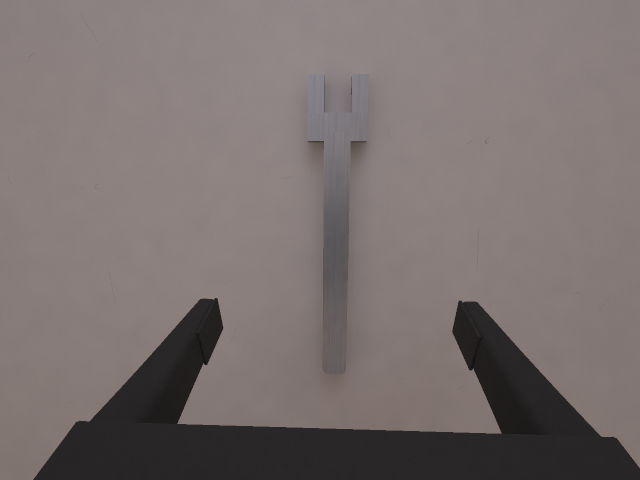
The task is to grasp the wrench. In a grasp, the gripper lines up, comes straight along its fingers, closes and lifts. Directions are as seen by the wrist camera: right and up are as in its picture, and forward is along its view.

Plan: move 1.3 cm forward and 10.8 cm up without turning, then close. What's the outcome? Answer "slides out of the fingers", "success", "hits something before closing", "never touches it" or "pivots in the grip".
never touches it

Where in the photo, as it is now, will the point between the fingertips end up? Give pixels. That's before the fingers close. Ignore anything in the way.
(335, 69)

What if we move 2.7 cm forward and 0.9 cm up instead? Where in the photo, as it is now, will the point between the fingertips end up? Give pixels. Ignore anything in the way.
(333, 283)

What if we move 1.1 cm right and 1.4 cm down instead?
(361, 349)

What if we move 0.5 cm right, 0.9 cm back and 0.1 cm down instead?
(349, 322)

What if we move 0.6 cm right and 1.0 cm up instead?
(350, 290)
